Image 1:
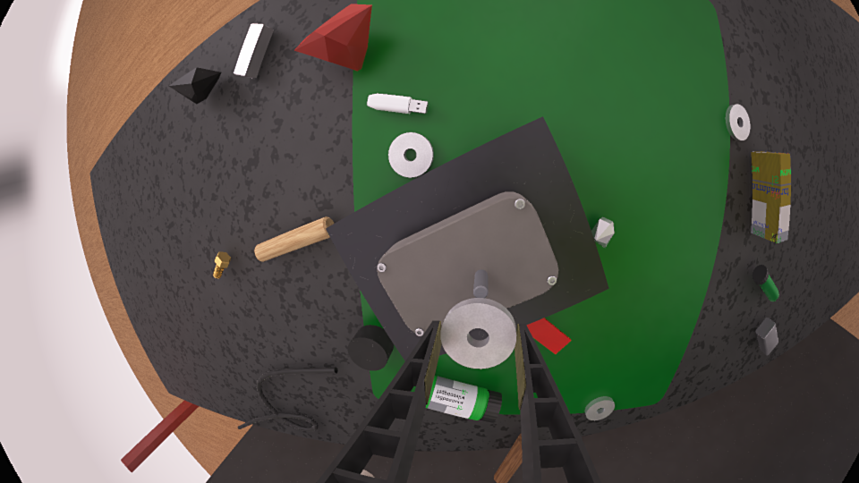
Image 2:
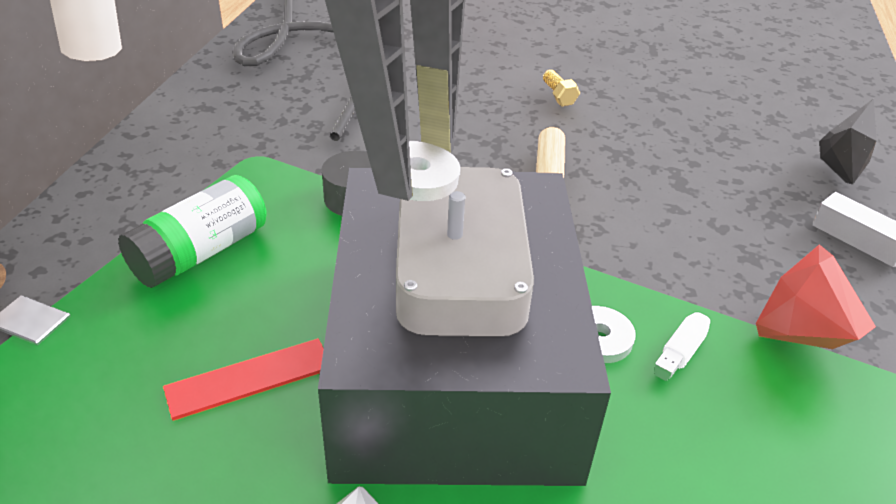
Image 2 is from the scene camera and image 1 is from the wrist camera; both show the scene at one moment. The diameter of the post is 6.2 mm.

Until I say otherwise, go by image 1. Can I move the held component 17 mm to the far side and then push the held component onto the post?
Not yet. That move goes the wrong way. Swing the held component's back end 4° right and 4° to the far side, pivoting on its leading end. Shift the held component 17 mm to the near side. Then slide it straight on.
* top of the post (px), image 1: (480, 293)
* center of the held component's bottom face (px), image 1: (479, 331)
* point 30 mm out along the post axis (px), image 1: (478, 333)
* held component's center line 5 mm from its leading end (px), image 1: (478, 336)
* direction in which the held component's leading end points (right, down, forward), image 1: [0.23, -0.18, 0.96]
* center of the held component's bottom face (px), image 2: (416, 177)
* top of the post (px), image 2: (457, 195)
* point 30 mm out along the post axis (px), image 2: (461, 126)
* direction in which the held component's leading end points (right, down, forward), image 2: [-0.14, 0.77, 0.62]
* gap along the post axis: 3 mm
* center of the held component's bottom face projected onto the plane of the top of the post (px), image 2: (416, 182)
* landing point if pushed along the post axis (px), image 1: (479, 327)
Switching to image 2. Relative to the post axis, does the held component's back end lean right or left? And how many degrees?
right, 6°
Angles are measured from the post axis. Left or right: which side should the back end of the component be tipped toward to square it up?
Left
